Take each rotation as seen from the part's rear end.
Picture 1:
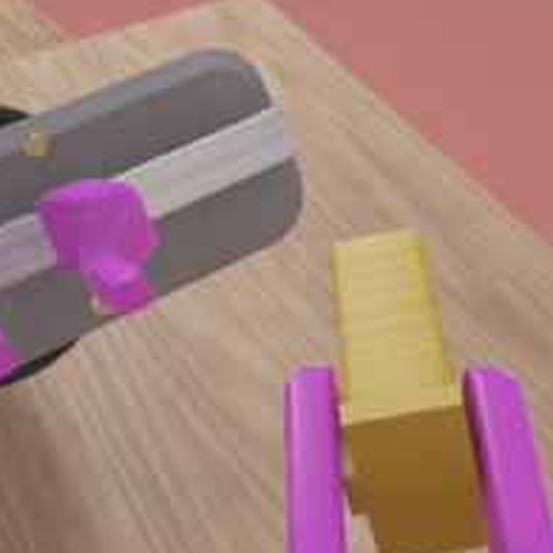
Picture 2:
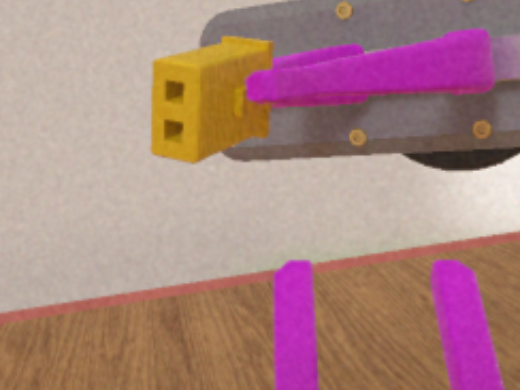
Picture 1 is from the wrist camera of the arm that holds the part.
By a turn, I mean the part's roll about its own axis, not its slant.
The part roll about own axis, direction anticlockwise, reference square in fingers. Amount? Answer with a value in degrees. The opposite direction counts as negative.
+14
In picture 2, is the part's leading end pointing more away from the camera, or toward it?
toward
